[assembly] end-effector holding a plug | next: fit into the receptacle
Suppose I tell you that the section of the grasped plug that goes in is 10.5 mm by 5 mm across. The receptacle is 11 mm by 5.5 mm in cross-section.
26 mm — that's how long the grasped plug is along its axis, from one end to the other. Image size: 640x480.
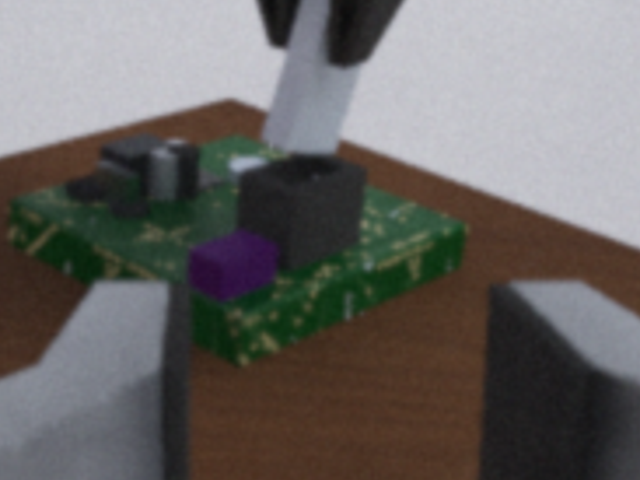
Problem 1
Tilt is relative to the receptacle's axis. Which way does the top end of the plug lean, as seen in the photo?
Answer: Right
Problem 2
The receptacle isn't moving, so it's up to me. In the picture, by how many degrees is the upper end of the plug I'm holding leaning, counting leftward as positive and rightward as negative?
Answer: -11°
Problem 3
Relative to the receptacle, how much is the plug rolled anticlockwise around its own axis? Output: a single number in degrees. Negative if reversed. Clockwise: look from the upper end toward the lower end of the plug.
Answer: -3
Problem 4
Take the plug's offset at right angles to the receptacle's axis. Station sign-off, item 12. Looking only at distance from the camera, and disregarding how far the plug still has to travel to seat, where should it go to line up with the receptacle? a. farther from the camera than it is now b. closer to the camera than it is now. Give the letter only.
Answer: b
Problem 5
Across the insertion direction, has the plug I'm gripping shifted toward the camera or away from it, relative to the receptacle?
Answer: It has shifted away from the camera.
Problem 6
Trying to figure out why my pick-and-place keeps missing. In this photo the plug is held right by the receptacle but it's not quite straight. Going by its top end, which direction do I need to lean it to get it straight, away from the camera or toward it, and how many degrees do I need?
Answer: Toward the camera, 8°
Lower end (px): [297, 147]
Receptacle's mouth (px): [304, 170]
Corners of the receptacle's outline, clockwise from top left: [262, 173], [315, 156], [345, 167], [292, 185]
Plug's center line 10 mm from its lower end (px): [318, 79]
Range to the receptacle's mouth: 18.4 cm
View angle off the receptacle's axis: 69°
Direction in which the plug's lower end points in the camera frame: [-0.26, 0.90, 0.35]
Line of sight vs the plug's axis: 78°
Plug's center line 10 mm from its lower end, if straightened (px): [304, 78]
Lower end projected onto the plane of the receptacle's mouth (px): [296, 160]
